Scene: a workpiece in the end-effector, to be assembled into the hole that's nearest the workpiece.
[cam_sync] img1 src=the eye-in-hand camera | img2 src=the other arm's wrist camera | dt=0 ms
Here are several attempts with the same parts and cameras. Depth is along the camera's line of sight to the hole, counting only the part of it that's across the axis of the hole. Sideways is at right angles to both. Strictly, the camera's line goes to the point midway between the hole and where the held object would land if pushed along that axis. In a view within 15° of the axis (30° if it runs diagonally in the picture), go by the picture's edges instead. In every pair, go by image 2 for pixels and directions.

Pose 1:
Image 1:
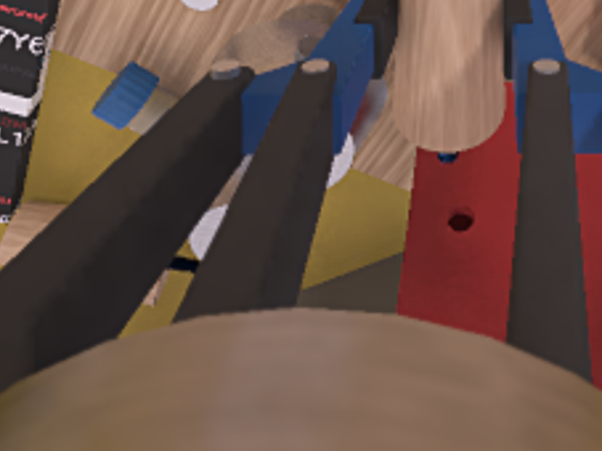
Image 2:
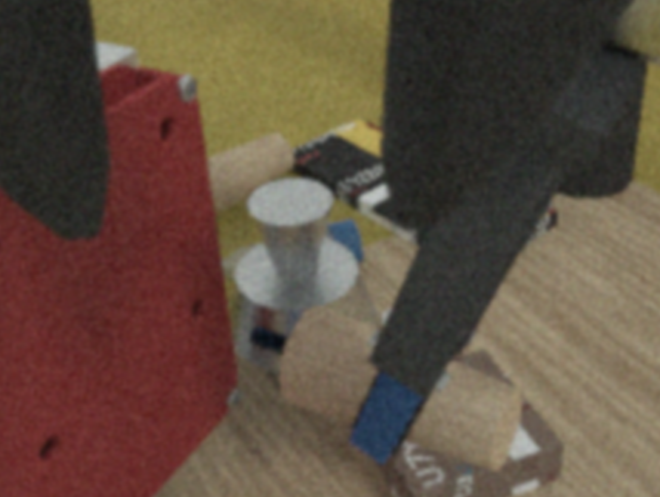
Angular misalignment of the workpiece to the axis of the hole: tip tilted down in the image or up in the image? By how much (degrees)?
Down, 1°

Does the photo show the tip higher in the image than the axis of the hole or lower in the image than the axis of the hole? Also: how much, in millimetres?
Lower, 1 mm

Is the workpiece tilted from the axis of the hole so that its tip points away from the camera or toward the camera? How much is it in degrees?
Away, 1°

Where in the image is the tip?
(254, 334)

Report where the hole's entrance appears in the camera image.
(198, 309)

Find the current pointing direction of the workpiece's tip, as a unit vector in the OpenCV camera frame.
[-0.81, -0.19, 0.56]

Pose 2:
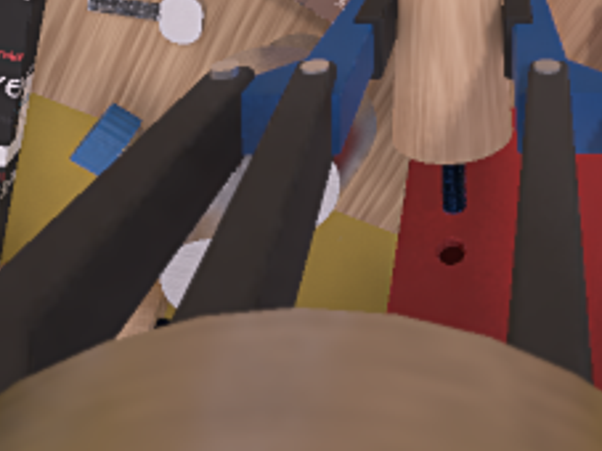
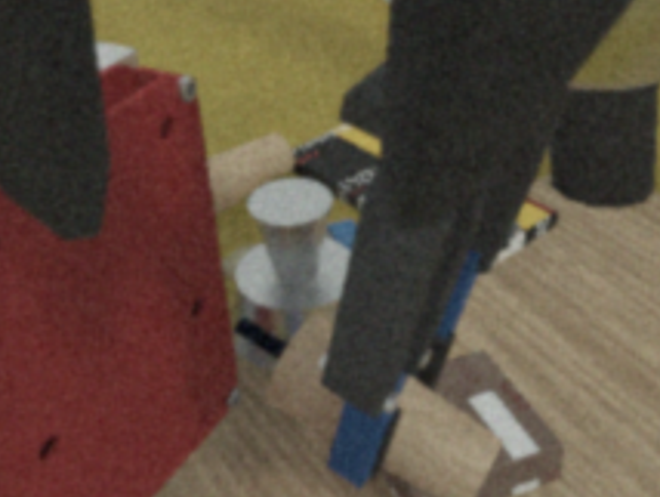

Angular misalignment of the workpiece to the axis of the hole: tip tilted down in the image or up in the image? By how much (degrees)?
Up, 10°

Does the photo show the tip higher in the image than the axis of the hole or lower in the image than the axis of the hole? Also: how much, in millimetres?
0 mm

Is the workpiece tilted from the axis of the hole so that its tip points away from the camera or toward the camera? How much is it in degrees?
Toward, 13°

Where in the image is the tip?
(239, 324)

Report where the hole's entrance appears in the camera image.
(198, 309)

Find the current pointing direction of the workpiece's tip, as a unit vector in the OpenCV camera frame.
[-0.82, -0.44, 0.37]

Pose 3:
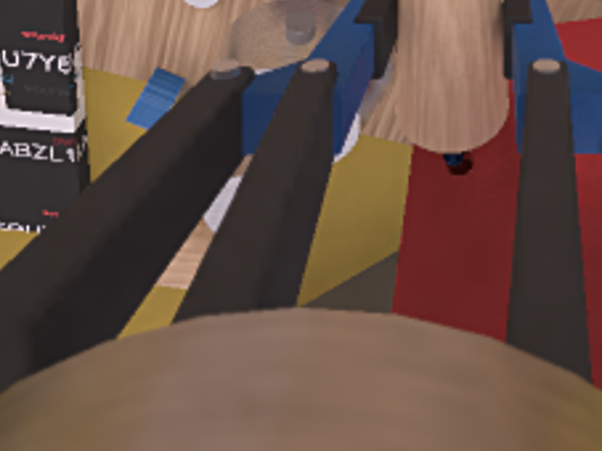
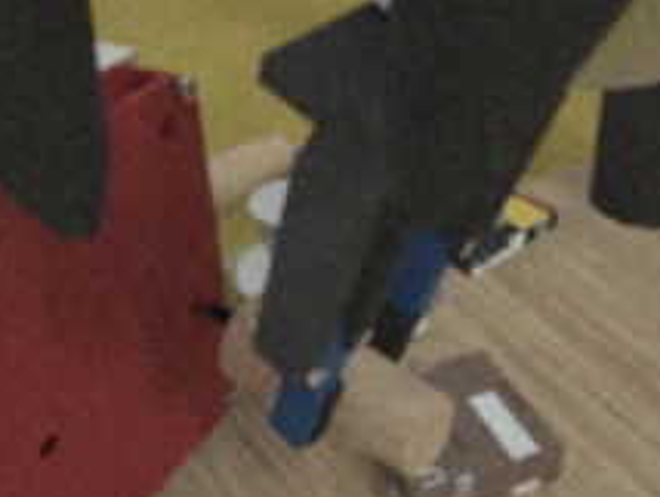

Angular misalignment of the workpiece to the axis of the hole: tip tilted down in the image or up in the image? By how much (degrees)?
Up, 7°

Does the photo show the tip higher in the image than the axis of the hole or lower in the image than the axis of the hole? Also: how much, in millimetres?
Higher, 2 mm

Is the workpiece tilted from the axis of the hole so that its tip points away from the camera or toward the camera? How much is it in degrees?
Away, 6°

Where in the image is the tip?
(211, 308)

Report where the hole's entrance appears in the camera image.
(198, 309)

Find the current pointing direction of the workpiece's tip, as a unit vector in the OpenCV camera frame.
[-0.71, -0.29, 0.65]

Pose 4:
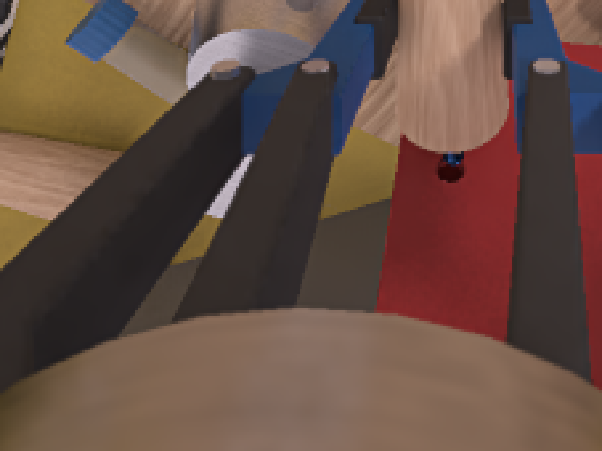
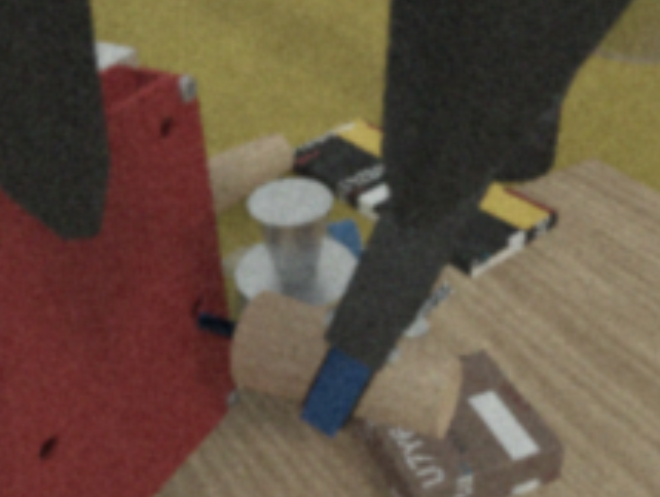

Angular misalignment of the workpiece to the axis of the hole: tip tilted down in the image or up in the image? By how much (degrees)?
Down, 4°

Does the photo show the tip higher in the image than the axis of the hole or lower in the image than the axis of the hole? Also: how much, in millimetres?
Lower, 3 mm

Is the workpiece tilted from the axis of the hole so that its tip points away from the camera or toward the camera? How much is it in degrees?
Toward, 5°

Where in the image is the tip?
(200, 319)

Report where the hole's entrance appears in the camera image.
(198, 309)

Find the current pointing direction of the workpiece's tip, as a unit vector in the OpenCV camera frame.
[-0.87, -0.18, 0.45]

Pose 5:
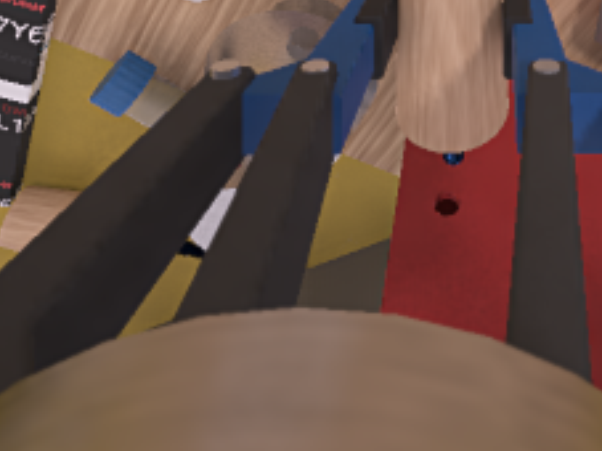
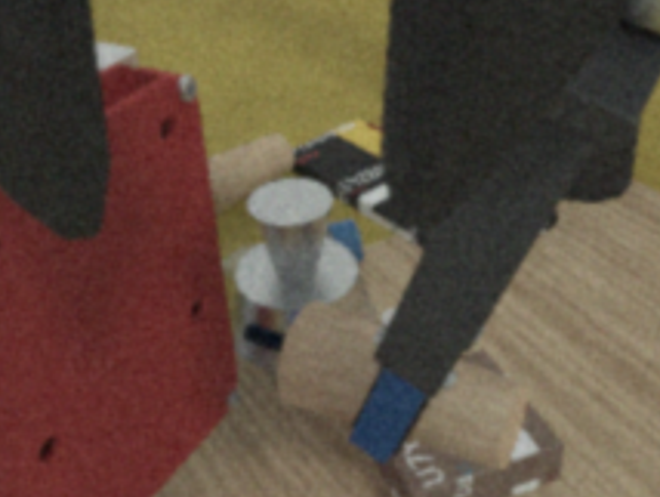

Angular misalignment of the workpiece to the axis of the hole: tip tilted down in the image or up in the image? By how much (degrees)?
Down, 2°

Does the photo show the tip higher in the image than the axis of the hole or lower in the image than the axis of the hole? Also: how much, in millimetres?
Lower, 1 mm

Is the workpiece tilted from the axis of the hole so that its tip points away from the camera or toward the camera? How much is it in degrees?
Toward, 2°

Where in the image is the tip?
(248, 331)

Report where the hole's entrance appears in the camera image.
(198, 309)

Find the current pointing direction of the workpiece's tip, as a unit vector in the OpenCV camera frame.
[-0.83, -0.20, 0.52]
